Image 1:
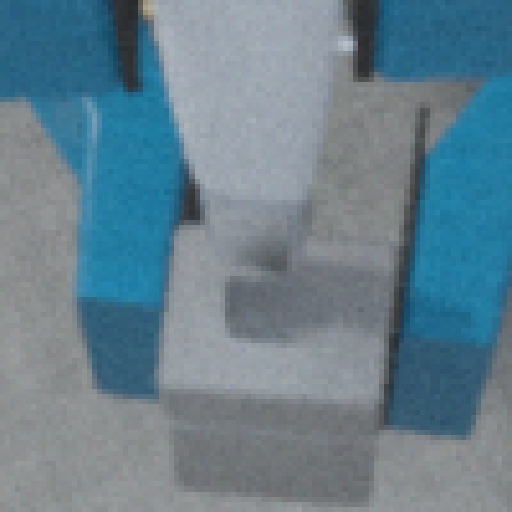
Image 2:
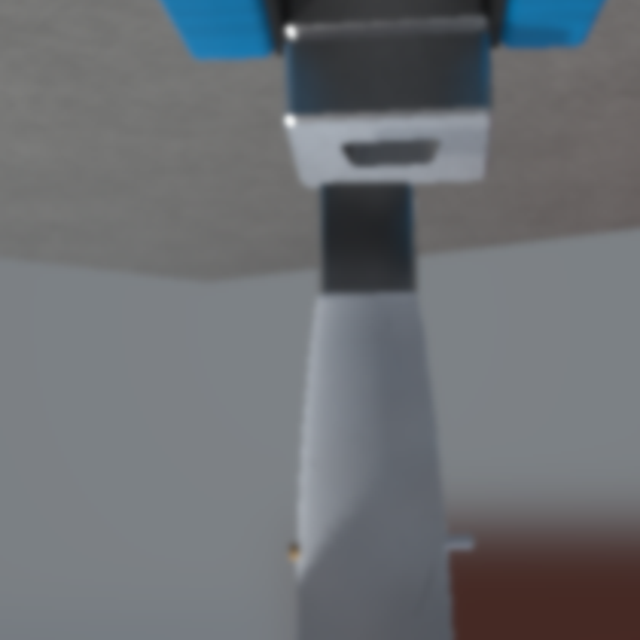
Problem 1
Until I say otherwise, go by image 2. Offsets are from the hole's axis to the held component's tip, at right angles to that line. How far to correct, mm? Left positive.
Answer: -2 mm
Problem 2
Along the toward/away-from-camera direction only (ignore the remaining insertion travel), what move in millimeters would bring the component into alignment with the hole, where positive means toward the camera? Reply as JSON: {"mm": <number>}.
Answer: {"mm": -3}
